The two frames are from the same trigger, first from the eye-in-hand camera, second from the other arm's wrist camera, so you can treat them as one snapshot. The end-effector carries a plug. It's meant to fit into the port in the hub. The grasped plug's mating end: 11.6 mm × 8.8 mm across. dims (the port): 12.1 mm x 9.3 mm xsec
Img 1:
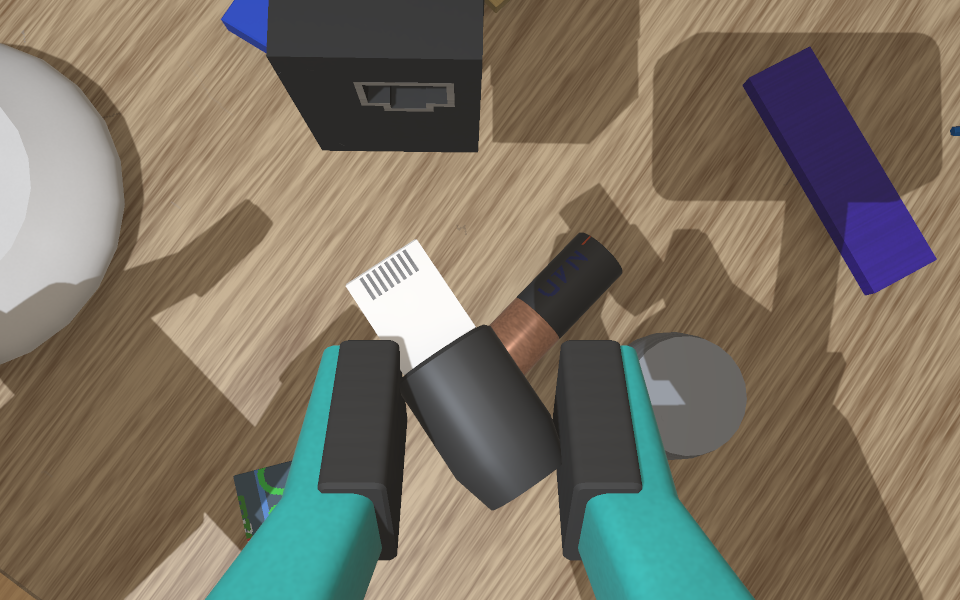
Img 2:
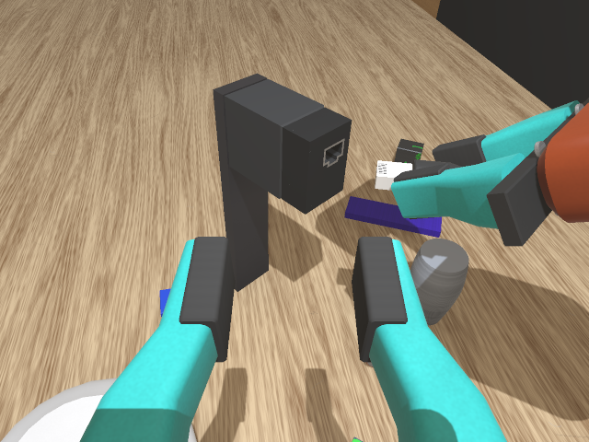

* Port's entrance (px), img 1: [406, 94]
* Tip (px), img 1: [383, 265]
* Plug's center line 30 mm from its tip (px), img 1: [502, 445]
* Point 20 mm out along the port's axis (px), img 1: [403, 228]
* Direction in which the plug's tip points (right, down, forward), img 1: [-0.56, -0.82, 0.12]
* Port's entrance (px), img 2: [333, 152]
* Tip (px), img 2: [376, 174]
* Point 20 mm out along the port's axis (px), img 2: [368, 170]
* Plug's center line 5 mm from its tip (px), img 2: [387, 175]
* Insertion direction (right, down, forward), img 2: [-0.71, -0.47, 0.52]
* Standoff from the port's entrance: 25.9 mm
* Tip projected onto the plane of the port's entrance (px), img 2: [330, 150]
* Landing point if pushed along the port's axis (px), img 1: [387, 88]
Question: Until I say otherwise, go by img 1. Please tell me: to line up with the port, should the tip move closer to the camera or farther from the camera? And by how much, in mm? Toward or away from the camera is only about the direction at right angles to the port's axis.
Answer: Farther, 2.0 mm
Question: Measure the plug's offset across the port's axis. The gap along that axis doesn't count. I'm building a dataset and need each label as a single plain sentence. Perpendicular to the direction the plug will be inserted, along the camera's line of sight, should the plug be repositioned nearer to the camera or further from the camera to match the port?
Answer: It should be repositioned further from the camera.
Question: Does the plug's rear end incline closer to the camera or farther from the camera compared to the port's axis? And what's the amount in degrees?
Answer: Closer, 6.3°
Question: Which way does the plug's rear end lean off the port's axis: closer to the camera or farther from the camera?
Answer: Closer
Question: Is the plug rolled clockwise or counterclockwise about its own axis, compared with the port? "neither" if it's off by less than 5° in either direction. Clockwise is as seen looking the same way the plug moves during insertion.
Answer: neither
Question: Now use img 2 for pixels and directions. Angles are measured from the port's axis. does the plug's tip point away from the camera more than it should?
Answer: no
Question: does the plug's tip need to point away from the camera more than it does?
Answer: yes
